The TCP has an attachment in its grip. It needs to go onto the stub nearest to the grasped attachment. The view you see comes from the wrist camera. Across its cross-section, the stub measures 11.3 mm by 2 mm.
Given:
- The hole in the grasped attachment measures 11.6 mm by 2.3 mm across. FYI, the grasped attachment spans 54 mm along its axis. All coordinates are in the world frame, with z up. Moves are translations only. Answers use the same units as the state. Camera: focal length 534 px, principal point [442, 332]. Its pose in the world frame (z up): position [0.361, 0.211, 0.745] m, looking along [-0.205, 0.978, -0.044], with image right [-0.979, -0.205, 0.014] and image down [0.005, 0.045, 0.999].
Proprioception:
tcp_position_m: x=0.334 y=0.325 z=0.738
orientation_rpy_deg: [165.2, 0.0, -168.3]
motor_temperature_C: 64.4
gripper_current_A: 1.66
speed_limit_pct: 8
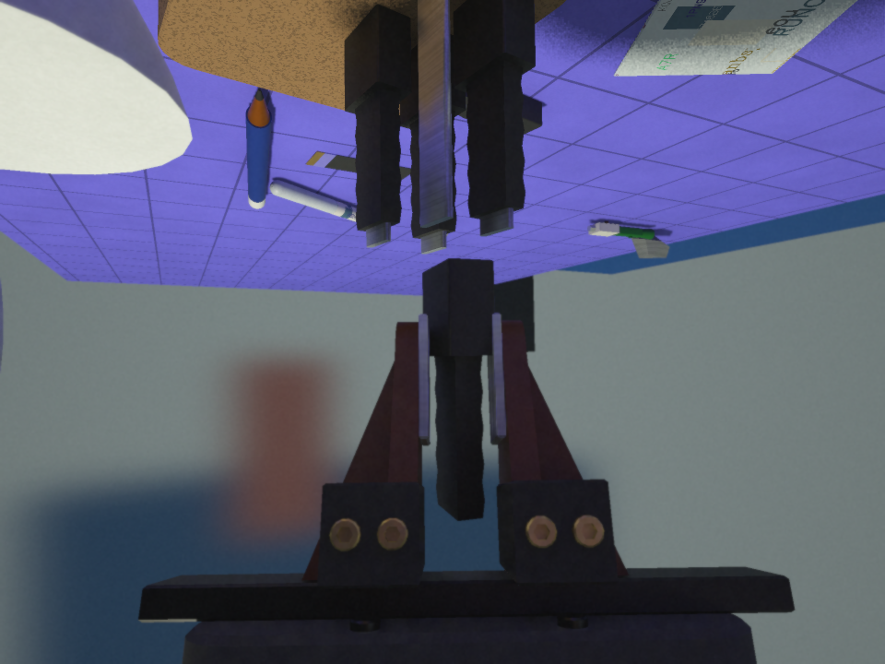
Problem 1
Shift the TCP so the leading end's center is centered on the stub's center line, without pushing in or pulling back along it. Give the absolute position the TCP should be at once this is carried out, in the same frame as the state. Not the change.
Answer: x=0.338 y=0.326 z=0.738
